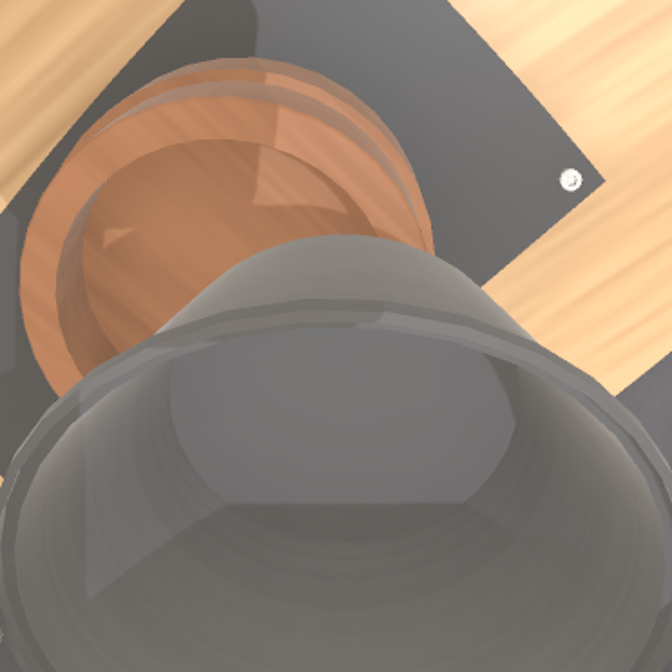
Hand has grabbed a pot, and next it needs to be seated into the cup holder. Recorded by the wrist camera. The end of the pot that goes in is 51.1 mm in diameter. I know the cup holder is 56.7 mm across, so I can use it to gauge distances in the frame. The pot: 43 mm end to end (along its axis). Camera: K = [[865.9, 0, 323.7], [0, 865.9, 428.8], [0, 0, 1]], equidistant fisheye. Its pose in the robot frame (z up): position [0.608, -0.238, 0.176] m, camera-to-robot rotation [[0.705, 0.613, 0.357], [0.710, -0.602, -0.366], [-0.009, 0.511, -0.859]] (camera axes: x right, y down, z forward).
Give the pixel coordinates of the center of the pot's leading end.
(344, 405)
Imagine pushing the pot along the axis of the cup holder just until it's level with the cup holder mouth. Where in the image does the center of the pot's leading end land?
(342, 331)
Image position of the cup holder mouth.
(221, 308)
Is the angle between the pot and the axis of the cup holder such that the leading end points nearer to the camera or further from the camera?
nearer
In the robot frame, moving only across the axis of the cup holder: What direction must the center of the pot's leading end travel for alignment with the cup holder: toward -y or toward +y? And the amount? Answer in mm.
-y, 11.2 mm
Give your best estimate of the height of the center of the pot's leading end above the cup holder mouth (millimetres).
25.0 mm
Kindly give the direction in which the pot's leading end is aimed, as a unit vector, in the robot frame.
[-0.03, 0.06, -1.00]
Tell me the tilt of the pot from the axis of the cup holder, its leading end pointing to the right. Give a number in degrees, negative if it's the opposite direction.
1
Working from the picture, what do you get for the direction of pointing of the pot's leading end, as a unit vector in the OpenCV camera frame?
[0.03, -0.56, 0.83]
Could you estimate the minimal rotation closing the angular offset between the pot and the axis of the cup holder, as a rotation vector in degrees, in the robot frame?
[-3, -2, 0]
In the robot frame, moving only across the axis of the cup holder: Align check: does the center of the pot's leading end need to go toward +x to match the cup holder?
no
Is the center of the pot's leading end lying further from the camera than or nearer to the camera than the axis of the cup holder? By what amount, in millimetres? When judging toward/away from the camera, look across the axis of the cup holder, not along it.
further, 1.4 mm
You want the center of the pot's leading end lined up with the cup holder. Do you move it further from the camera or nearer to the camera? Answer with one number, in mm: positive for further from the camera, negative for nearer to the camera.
-1.4
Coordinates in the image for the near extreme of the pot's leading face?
(374, 236)
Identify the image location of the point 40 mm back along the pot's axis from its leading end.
(339, 614)
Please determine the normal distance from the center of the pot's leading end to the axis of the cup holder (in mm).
20.4 mm
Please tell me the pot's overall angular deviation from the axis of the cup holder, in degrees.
4°
